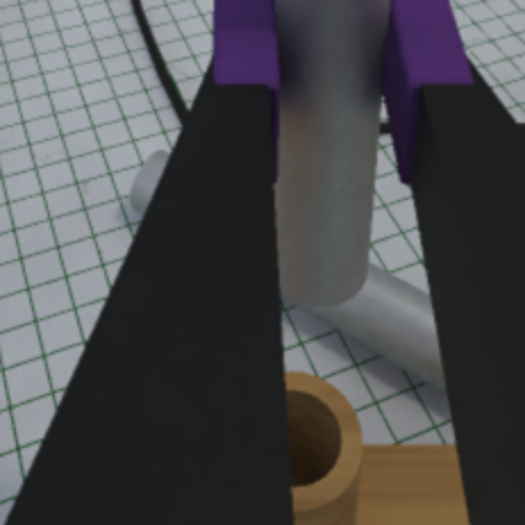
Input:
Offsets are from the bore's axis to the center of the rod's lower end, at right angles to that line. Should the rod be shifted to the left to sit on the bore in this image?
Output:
Yes
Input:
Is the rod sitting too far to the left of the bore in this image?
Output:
No
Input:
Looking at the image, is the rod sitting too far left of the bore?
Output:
No
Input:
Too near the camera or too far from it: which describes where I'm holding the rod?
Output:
Too far from it.
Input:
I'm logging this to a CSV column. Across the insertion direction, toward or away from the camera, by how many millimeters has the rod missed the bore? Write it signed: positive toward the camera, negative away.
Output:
-2.3
